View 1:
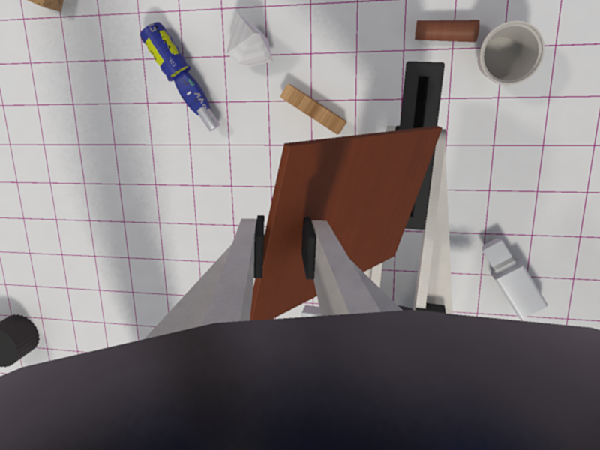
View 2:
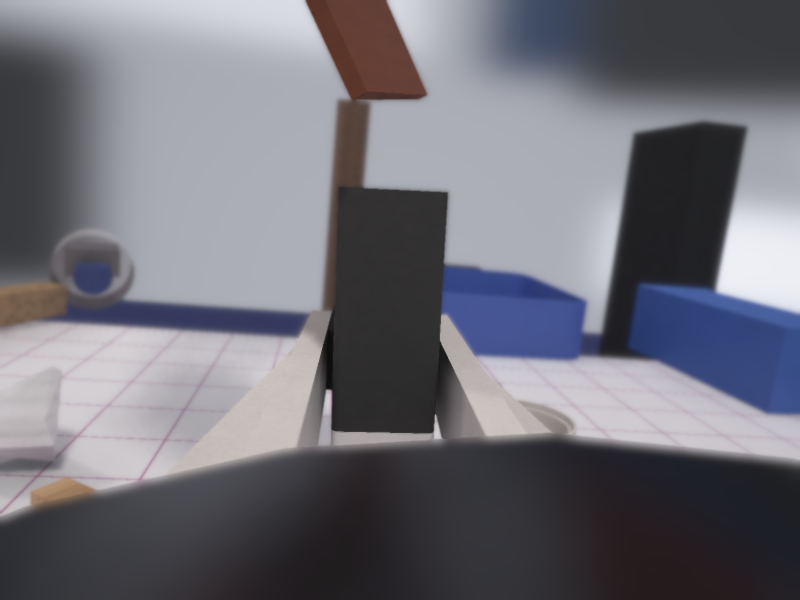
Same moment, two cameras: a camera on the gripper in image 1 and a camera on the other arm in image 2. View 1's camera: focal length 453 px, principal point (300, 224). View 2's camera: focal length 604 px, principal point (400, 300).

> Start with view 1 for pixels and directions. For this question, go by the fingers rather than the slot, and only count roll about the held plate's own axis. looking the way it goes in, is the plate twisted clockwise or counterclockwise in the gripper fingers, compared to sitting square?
clockwise
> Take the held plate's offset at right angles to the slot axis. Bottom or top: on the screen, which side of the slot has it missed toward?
bottom
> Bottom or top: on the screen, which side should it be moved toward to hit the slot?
top
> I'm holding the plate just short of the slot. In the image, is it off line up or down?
down
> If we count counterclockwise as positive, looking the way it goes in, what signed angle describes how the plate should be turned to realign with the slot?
14.6°
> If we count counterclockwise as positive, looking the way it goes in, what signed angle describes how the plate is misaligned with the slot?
-14.6°
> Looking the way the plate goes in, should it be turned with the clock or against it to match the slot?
Against it
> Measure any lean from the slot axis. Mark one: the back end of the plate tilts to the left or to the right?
left
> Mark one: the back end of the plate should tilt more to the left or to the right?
right
